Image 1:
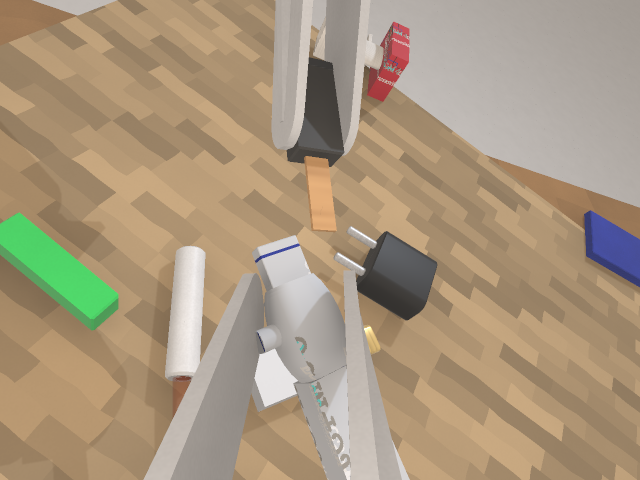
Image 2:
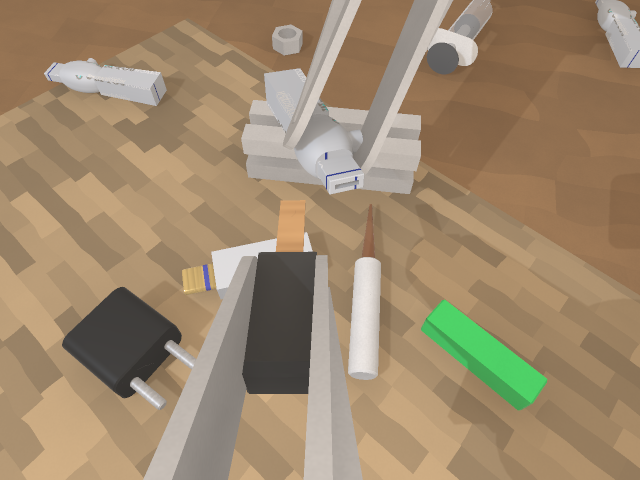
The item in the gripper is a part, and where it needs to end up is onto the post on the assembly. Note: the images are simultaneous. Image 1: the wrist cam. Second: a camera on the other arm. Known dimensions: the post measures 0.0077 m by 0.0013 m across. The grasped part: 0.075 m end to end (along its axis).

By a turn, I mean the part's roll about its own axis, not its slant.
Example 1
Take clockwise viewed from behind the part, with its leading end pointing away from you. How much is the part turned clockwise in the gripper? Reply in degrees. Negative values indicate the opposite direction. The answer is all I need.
29
